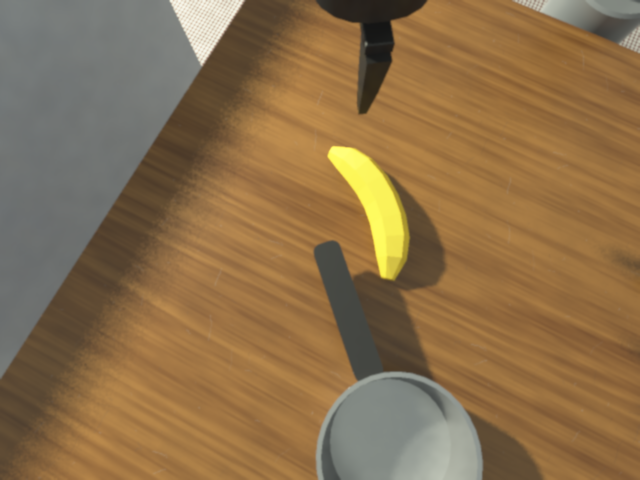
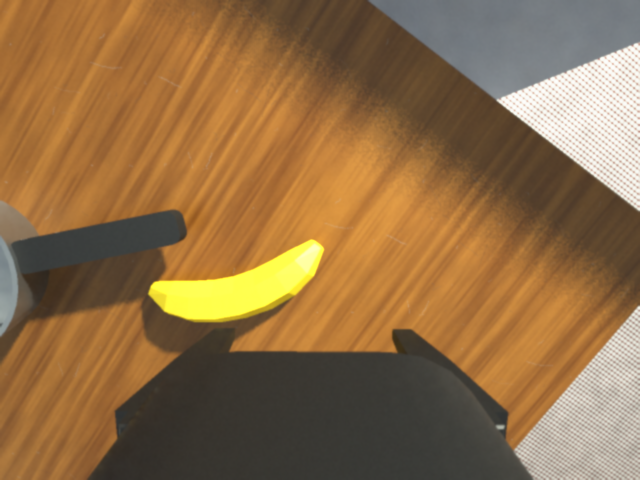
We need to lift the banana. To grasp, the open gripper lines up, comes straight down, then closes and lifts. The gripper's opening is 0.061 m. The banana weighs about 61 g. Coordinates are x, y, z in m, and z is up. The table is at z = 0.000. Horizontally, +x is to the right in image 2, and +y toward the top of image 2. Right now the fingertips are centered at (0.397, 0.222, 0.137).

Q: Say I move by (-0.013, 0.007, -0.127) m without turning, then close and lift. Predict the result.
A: It slips out of the fingers as they lift.

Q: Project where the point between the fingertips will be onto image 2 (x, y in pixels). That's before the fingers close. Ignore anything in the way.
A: (296, 250)

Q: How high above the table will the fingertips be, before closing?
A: 0.010 m

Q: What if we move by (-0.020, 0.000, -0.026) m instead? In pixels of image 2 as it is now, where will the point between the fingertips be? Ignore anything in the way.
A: (269, 309)

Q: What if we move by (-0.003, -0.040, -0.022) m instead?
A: (306, 393)

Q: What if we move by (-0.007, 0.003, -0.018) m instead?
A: (297, 308)

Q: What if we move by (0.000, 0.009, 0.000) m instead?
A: (313, 310)

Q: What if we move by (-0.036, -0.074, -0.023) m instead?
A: (240, 459)

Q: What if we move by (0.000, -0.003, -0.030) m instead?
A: (314, 312)

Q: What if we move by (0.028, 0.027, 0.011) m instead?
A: (394, 273)

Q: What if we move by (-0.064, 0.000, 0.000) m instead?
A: (148, 333)
